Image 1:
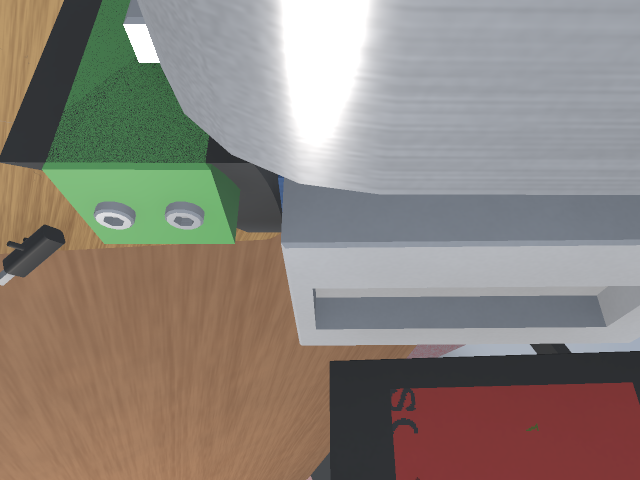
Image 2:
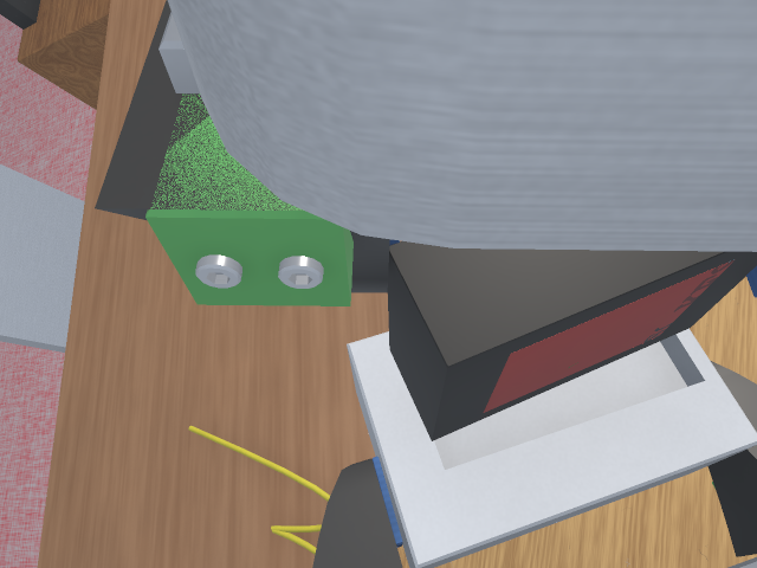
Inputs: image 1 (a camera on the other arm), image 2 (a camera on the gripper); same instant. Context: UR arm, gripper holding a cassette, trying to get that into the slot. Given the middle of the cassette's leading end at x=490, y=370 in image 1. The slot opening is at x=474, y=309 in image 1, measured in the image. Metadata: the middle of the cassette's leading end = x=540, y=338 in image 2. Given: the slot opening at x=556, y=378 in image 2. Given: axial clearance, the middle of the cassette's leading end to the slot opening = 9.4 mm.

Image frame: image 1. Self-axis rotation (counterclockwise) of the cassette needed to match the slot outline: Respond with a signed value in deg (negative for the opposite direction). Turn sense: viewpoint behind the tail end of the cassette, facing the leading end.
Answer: -5
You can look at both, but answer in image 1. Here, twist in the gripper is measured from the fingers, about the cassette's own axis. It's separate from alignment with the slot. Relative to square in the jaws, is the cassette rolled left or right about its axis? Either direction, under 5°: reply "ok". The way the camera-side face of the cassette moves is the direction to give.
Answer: Left
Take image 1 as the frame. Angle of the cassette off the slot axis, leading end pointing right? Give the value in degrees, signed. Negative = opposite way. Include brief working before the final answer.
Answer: Leading end at x=490, y=370
10 mm back along its center line: x=500, y=427
If it were straight, that would be at x=500, y=427
The difference has a component of 0.0 px right
At about 6.03 px/mm, that's 0.0 / 6.03 = 0.0 mm
Its tail end leans asin(0.0 / 10) = 0° that way
=> 0
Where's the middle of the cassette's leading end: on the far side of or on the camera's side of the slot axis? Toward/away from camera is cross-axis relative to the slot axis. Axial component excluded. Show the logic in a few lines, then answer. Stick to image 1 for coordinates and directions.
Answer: Image 1: leading end at x=490, y=370, slot at x=474, y=309
Image 2: leading end at x=540, y=338, slot at x=556, y=378
Let g be the gap along the axis, d the offset away from image 1's camera, and s the offset to the right in image 1
s ≈ 1.0 mm
In image 1 it looks 11.2 mm out along the axis: 0.94 g + 0.34 d = 11.2
In image 2 it looks -6.9 mm across the axis (right is positive): -0.97 d - 0.24 s = -6.9
Solving: g = 9.4 mm, d = 6.9 mm
=> Far side
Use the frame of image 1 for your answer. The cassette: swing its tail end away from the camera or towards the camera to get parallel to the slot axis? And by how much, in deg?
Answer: 0°
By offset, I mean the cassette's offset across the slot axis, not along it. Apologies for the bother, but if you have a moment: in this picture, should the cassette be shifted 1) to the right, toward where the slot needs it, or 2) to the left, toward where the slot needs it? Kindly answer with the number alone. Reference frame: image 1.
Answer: 2
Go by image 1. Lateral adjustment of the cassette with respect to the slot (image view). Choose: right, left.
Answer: Left
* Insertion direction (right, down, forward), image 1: [-0.01, -0.87, 0.50]
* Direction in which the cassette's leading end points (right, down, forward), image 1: [-0.01, -0.87, 0.50]
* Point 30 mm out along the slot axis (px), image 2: x=601, y=316
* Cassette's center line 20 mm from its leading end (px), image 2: x=566, y=291
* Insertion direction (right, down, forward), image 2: [0.02, 0.49, 0.87]
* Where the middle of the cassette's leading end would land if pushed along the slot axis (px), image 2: x=531, y=356
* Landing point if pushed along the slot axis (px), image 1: x=482, y=321
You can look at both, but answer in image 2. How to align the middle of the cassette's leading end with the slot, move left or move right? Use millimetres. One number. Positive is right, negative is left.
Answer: 4.8
